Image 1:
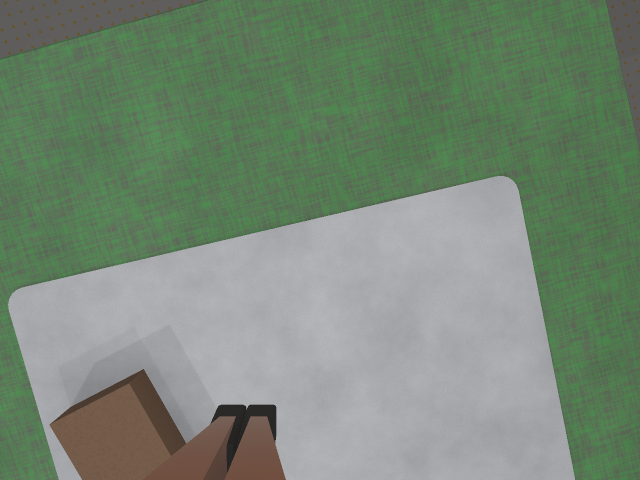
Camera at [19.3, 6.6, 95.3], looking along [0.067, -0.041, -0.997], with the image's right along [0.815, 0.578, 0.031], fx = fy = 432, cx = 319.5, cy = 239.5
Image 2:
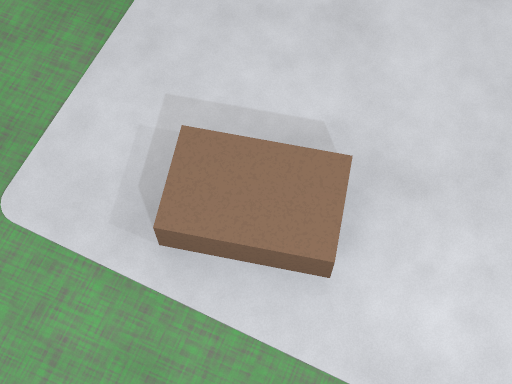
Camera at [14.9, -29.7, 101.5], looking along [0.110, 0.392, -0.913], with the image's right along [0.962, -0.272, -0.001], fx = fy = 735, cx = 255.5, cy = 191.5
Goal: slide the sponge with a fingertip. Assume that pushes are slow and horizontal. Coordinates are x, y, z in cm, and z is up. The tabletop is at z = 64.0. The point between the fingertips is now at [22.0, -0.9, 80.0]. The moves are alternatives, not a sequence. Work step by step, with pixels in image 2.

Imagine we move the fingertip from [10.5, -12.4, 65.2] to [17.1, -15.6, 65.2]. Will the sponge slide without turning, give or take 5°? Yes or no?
Center of mass: [255, 200]
Path: [89, 203] to [224, 225]
Looking along the push, its line passes 1.7 cm right of the center of mass.
Pushing on the right turns it counterclockwise.
Answer: No

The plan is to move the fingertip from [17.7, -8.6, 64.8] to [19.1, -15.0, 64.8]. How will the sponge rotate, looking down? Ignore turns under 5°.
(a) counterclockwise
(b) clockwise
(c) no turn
Center of mass: [255, 200]
Path: [202, 116] to [257, 209]
The line of the push goes through the center of mass.
The fingertip meets that side 40° from head-on, so it slides along it, and the force ends up right of the center of mass.
That turns it counterclockwise.
Answer: a
